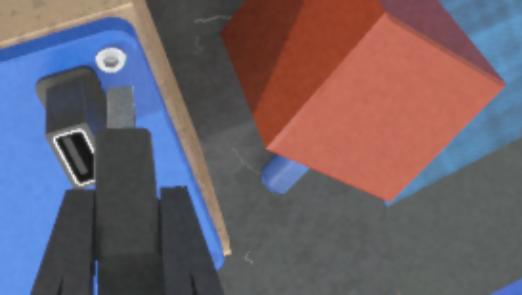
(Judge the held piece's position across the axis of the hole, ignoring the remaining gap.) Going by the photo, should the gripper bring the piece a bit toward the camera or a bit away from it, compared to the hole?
A bit away from the camera, 10.5 mm.

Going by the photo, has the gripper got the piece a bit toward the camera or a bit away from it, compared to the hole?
A bit toward the camera, 10.5 mm.

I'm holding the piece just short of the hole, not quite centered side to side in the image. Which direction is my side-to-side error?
Rightward.

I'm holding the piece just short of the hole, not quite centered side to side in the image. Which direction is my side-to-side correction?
Leftward.

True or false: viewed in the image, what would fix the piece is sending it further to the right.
False

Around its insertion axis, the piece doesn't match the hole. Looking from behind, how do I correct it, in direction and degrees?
Counter-clockwise by 18°

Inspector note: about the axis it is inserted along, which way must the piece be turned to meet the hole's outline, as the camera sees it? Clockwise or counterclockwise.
counterclockwise
